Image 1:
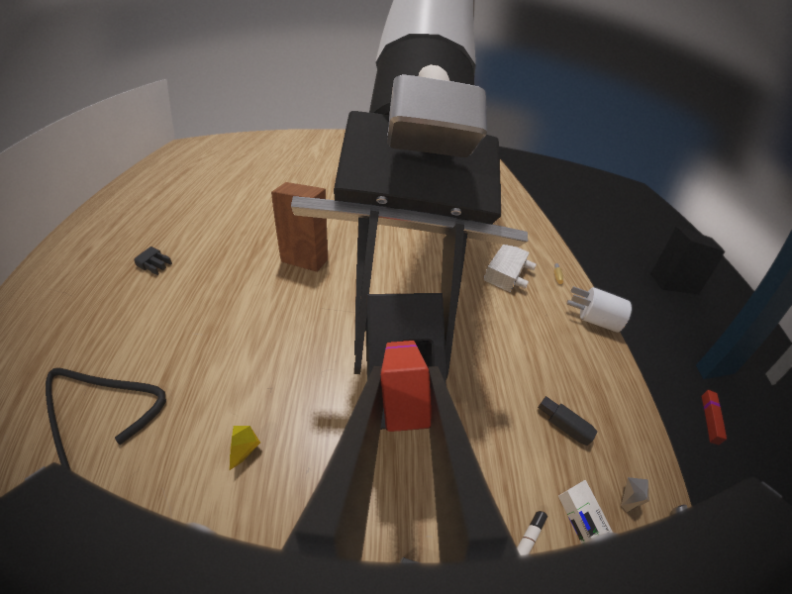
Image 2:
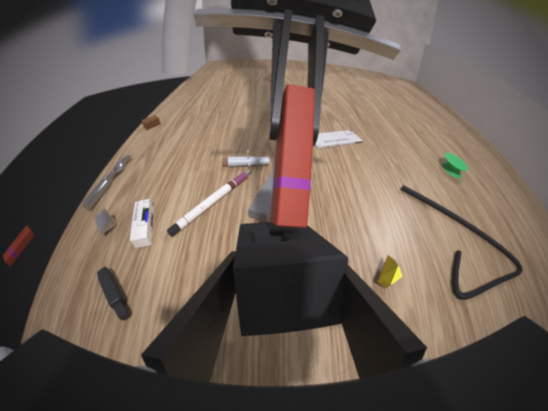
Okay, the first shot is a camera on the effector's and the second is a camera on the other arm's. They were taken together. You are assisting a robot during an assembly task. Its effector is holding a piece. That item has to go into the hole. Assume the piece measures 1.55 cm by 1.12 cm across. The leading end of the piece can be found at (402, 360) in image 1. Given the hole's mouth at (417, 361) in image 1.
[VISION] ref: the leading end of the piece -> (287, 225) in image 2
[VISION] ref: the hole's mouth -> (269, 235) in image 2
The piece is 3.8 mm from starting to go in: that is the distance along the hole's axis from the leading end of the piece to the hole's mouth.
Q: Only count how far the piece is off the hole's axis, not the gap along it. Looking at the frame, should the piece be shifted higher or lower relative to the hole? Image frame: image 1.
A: Lower
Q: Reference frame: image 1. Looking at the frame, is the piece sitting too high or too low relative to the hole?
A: Too high
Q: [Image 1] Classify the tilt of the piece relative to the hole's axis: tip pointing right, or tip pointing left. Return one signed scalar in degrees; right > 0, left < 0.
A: 8
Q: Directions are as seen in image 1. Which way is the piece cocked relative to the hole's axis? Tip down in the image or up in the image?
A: Up
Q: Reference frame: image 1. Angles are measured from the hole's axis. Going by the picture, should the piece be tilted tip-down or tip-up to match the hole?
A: tip-down
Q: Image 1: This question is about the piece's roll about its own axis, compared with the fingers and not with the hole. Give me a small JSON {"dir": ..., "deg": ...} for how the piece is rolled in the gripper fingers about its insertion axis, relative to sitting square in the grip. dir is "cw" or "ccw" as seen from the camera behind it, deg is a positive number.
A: {"dir": "ccw", "deg": 5}
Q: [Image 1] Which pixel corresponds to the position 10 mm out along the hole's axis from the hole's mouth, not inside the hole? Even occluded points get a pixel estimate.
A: (422, 363)
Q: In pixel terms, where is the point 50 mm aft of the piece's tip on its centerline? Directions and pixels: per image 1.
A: (406, 397)
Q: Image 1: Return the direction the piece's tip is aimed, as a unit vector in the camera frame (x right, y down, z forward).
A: [0.01, 0.00, 1.00]
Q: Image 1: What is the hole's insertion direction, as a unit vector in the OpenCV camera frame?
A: [-0.12, 0.12, 0.98]
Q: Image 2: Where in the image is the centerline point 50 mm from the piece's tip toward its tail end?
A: (296, 100)
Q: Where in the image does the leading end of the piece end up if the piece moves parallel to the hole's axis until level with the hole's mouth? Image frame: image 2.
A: (287, 234)
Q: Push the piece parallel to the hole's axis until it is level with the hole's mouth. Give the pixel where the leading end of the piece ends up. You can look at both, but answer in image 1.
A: (400, 360)
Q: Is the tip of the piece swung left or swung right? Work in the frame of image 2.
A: It's swung left.
